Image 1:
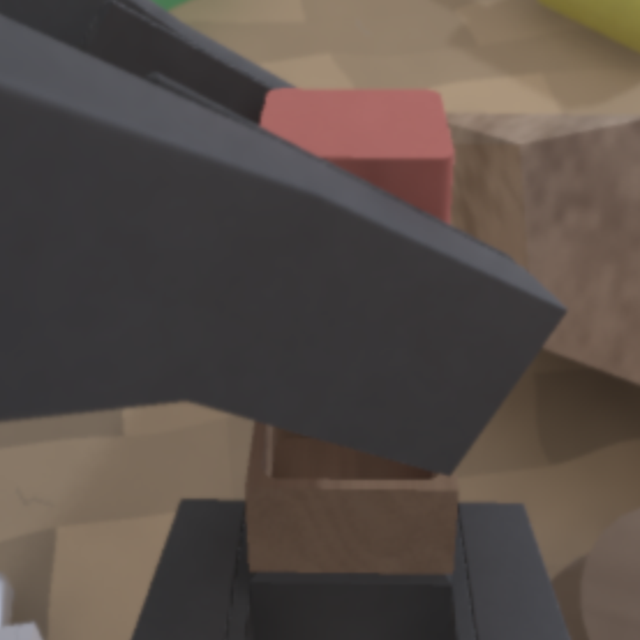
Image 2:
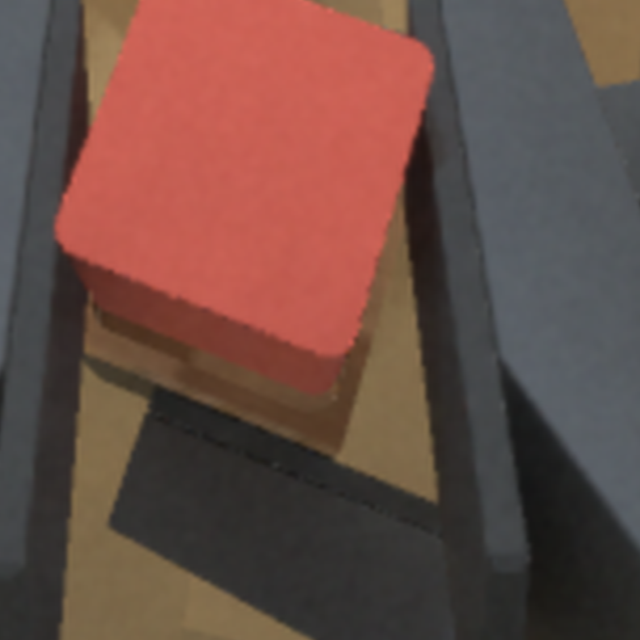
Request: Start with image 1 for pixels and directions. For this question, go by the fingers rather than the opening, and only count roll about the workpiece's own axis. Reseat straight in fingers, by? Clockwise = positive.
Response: -21°
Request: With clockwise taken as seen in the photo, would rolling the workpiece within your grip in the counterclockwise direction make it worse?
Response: No
